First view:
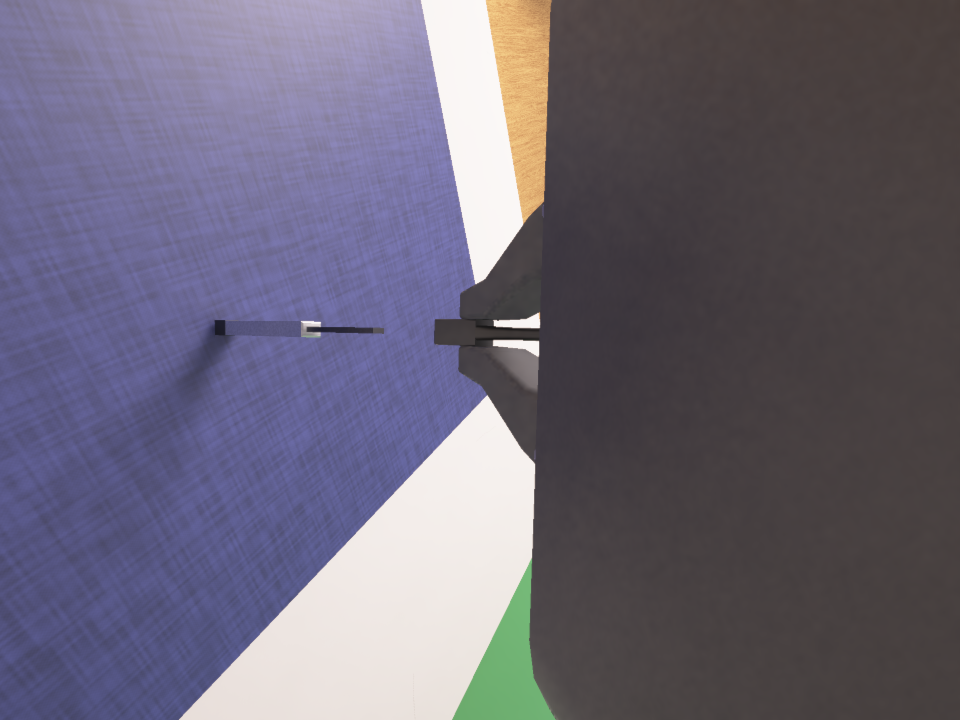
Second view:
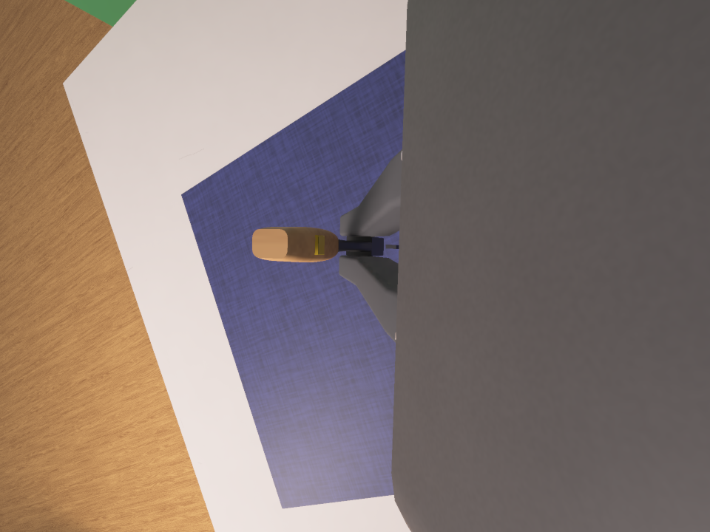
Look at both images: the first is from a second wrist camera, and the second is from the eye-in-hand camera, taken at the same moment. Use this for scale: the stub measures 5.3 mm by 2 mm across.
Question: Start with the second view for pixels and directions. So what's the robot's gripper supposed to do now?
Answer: It's lined up and straight, so guide it straight on.
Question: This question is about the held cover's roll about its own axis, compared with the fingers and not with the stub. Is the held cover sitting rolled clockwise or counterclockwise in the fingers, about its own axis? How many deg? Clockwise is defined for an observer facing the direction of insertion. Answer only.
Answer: 0.0 deg
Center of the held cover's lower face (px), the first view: (444, 332)
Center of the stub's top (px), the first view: (378, 330)
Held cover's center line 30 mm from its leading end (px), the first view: (533, 334)
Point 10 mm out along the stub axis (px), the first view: (402, 331)
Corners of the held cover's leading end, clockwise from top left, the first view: (433, 318), (454, 320), (453, 344), (433, 344)
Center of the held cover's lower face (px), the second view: (371, 246)
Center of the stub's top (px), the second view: (390, 246)
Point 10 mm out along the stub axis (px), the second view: (384, 246)
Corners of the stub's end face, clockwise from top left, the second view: (385, 244), (396, 244), (395, 248), (385, 248)
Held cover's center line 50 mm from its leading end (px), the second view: (313, 244)
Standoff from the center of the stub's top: 26.5 mm
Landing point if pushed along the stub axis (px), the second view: (390, 246)
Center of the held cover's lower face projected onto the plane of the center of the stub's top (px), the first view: (378, 330)
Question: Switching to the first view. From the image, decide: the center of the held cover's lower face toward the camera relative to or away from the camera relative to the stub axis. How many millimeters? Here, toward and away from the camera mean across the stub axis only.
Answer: 0.0 mm
